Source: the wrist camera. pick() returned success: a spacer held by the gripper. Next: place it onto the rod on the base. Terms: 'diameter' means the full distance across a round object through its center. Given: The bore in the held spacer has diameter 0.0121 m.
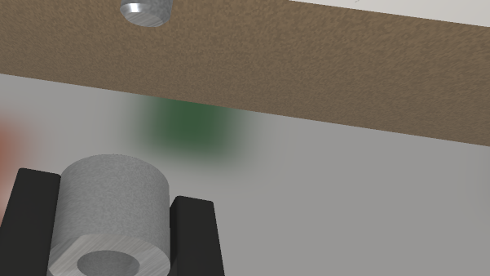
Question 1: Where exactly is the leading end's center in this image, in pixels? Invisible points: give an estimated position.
[113, 188]
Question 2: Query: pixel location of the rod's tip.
[143, 19]
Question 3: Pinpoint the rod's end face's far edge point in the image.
[142, 26]
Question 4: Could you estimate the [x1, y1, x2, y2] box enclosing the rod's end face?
[125, 12, 162, 27]
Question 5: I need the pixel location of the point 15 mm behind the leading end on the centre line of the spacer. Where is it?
[109, 251]
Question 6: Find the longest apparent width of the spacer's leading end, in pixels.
111 px
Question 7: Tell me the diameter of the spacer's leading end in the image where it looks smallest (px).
65 px
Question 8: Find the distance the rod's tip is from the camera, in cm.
12.2 cm
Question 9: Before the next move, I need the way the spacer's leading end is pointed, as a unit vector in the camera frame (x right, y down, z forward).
[0.01, -0.77, 0.64]
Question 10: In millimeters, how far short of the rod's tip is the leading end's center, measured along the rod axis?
37 mm
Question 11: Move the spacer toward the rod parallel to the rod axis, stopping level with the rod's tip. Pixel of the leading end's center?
[142, 20]
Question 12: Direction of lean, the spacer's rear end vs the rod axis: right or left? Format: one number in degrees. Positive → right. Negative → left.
5
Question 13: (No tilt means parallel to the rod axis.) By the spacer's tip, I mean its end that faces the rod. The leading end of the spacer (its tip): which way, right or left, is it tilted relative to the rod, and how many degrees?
Left, 5°
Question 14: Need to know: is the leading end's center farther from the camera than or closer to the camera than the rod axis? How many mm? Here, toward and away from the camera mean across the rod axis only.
Farther, 1 mm
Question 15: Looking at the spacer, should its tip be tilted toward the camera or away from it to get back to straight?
toward
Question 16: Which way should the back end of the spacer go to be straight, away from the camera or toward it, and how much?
Away from the camera, 34 degrees.
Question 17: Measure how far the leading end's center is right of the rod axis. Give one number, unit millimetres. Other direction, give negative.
0
